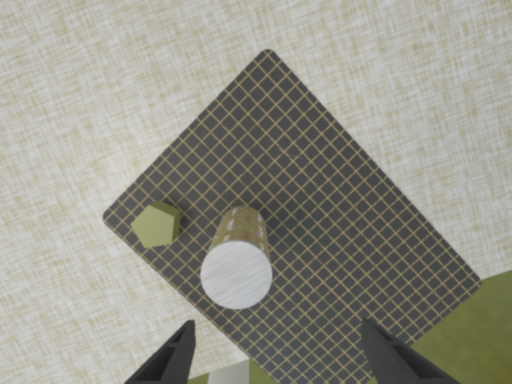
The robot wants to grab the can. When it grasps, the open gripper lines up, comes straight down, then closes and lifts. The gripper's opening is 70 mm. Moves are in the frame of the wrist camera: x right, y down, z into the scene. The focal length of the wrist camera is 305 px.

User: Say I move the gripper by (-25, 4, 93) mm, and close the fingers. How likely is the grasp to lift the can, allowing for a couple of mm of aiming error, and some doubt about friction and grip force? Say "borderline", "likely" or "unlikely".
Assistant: unlikely

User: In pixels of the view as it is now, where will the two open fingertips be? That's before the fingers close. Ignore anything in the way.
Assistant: (186, 279) and (282, 278)

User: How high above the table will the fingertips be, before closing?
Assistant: 138 mm
